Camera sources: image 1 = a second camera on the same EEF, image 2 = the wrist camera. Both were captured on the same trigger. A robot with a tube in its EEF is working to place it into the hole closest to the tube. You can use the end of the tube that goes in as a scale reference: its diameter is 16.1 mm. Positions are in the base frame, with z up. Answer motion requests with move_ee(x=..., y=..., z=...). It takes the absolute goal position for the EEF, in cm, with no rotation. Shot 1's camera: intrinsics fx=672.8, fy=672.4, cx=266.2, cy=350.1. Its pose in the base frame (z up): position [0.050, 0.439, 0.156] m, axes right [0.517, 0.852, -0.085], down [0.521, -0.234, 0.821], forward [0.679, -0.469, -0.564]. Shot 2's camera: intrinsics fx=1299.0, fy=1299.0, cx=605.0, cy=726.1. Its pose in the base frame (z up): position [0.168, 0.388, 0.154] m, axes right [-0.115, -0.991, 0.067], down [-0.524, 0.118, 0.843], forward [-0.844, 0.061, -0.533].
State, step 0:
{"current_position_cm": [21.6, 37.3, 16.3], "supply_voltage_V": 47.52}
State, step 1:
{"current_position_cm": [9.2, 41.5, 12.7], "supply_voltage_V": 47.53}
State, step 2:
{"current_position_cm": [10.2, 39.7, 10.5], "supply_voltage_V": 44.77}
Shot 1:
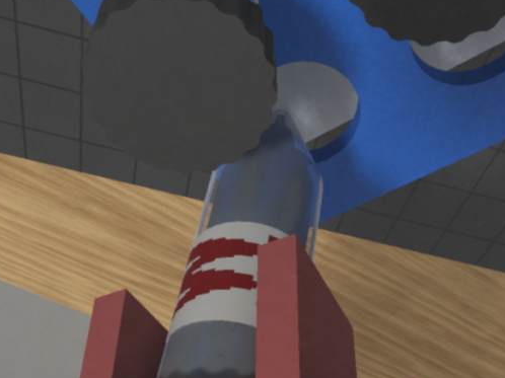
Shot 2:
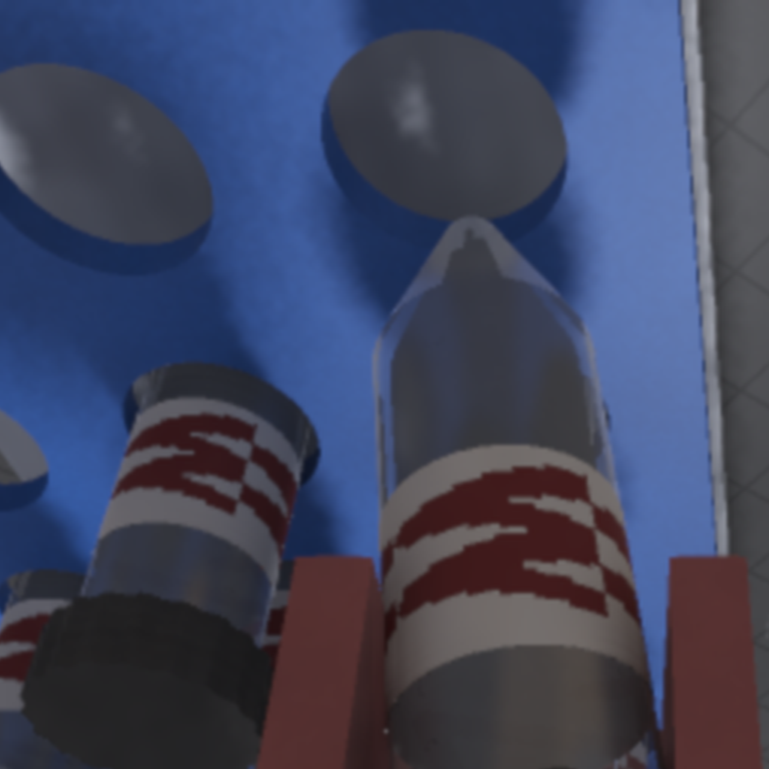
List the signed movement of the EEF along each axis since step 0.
[-11.4, 2.4, -5.8]
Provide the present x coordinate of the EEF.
10.2 cm
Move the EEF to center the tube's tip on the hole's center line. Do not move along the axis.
move_ee(x=10.6, y=39.9, z=10.5)
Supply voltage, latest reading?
44.77 V
